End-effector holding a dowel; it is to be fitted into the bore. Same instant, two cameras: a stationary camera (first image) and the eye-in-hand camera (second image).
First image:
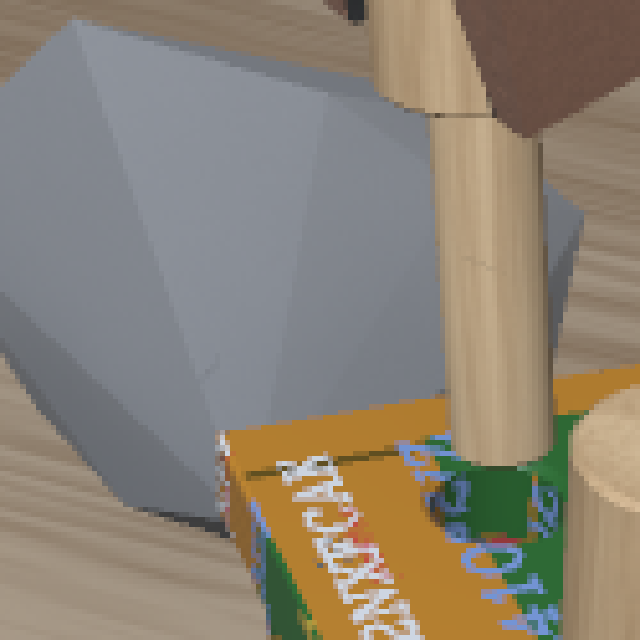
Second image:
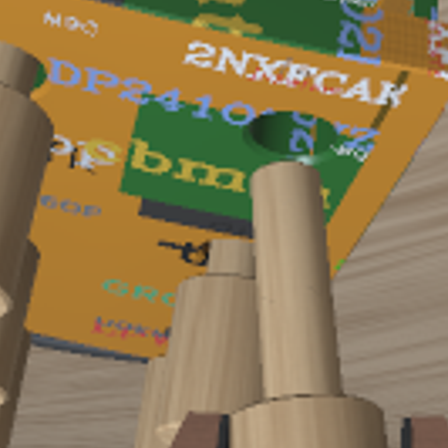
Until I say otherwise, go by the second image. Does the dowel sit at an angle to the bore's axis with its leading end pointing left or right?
left

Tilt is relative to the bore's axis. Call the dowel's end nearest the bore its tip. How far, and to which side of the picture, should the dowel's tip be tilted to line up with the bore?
8.5° to the right
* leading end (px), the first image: [503, 446]
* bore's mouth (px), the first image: [498, 498]
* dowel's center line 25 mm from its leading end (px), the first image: [486, 153]
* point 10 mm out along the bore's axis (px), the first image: [502, 395]
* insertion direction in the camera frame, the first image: [-0.09, 0.79, 0.61]
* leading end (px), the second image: [285, 175]
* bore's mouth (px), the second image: [293, 139]
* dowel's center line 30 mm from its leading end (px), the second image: [304, 408]
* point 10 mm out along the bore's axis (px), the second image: [286, 208]
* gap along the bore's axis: 5 mm
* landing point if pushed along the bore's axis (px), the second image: [289, 138]
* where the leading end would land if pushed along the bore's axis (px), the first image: [501, 501]

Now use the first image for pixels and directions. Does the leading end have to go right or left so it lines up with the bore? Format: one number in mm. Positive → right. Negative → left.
0
